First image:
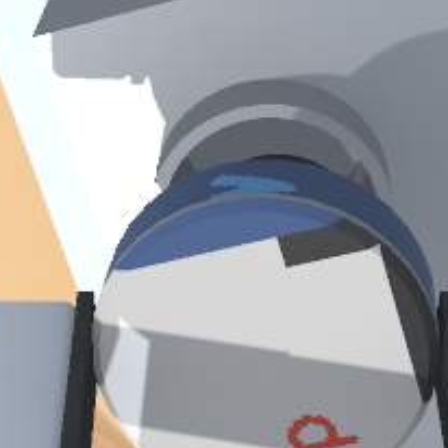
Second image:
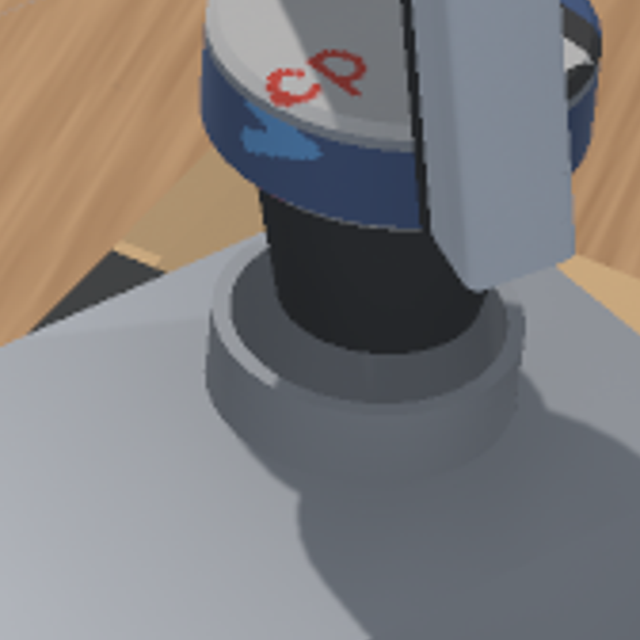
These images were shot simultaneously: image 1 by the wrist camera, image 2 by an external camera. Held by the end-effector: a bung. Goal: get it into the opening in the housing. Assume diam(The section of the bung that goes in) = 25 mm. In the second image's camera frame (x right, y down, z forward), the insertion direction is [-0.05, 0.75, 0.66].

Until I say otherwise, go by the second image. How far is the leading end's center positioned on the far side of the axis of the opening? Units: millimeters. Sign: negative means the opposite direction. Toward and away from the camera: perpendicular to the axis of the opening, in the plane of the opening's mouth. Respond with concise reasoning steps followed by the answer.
The second image: leading end at (379, 292), opening at (368, 313)
The first image: leading end at (279, 227), opening at (271, 217)
Let g be the gap along the axis, d the offset away from the second image's camera, and s the offset to the right in the second image
s ≈ 0.7 mm
In the second image it looks 2.1 mm out along the axis: 0.78 g + 0.63 d = 2.1
In the first image it looks 1.0 mm across the axis (right is positive): -0.89 d + 0.46 s = 1.0
Solving: g = 3.3 mm, d = -0.8 mm
Final answer: -0.8
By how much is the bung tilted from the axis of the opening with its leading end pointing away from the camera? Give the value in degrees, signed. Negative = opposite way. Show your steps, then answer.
If it were straight, the bung would be seen about 51° from end-on
It's seen about 54° from end-on
Its tail end leans 54 - 51 = 3° away from the camera, so its leading end points towards the camera
Final answer: -3
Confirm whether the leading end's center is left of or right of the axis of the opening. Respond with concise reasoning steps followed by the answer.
Leading end at (379, 292), opening at (368, 313)
Gap along the axis ≈ 3.2 mm
Pushed straight in, it lands at (375, 319)
Its miss has a component of 7.6 px right
Scale that way ≈ 10.97 px/mm
Offset = 7.6 / 10.97 = 0.7 mm
Final answer: right
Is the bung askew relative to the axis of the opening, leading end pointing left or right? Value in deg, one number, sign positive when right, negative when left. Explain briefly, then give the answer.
Leading end at (379, 292)
20 mm back along its center line: (395, 111)
If it were straight, that would be at (400, 117)
The difference has a component of 4.8 px left
At about 11.27 px/mm, that's 4.8 / 11.27 = 0.4 mm
Its tail end leans asin(0.4 / 20) = 1° that way, so its leading end points right
Final answer: 1
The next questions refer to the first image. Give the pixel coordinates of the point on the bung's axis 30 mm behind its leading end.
(263, 360)
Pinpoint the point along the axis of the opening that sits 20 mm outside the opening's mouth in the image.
(268, 298)
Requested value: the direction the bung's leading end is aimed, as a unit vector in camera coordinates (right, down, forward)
[0.08, -0.46, 0.88]
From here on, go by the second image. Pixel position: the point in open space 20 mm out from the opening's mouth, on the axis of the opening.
(389, 140)
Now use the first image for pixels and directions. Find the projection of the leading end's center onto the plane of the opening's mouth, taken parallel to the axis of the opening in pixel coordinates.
(279, 215)
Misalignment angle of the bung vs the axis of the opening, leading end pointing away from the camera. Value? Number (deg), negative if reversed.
0
